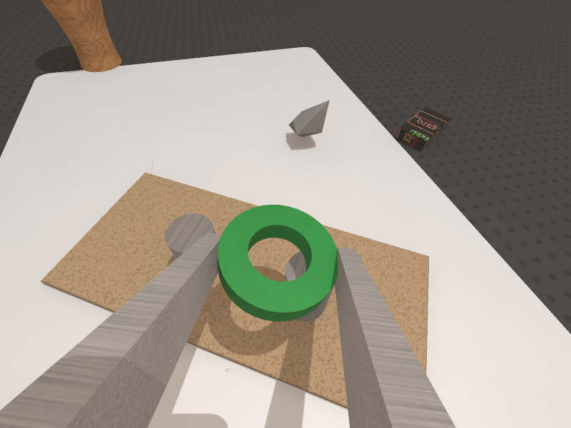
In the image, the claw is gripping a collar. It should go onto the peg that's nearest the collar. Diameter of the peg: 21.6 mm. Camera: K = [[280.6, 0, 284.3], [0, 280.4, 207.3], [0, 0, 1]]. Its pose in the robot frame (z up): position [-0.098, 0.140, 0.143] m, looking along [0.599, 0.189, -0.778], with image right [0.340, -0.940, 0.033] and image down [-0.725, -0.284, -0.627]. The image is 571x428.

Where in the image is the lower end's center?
x=276, y=263
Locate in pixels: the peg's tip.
x=311, y=272
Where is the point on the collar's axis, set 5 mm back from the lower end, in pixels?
x=278, y=256
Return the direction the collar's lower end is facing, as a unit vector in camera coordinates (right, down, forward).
[-0.18, 0.63, 0.75]
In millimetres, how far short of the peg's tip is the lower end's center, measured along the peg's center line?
13.0 mm
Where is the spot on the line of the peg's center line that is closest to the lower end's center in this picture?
x=314, y=257
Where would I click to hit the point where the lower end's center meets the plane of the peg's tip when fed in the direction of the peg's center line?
x=276, y=278
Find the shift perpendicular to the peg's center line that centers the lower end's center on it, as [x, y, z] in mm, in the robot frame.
[7.7, -12.9, 0.0]
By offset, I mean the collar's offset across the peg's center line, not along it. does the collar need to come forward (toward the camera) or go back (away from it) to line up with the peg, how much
back, 4.9 mm
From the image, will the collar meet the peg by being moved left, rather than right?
No
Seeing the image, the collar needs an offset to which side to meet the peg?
The right
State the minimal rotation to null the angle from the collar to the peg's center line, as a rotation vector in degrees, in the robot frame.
[-8, -4, 0]
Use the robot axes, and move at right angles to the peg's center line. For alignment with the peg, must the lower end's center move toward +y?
No
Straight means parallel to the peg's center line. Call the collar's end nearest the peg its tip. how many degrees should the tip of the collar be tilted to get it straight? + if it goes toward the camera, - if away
-2°
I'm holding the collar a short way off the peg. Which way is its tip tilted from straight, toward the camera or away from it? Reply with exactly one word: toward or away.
toward
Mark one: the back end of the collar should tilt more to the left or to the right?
left
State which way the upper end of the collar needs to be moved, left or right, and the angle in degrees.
Left, 8 degrees
